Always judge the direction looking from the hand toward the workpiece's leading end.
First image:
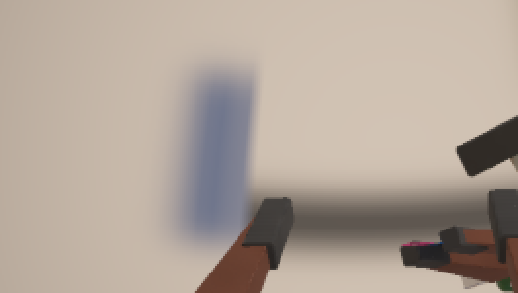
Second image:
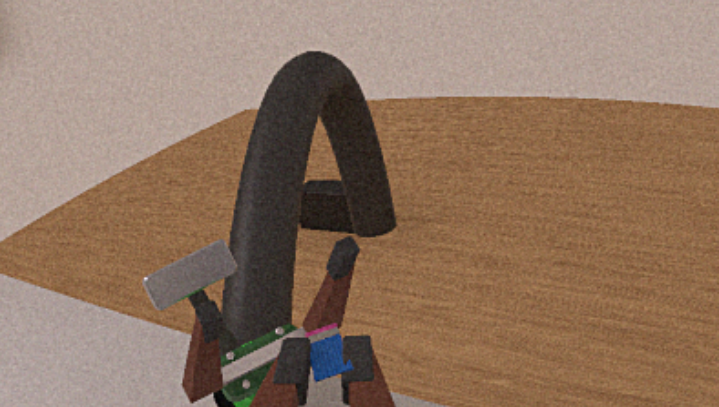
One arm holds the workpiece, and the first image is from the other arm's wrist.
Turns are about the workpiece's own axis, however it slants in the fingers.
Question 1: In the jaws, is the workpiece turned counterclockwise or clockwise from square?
Counterclockwise
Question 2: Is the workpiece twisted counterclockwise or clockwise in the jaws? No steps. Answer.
Counterclockwise
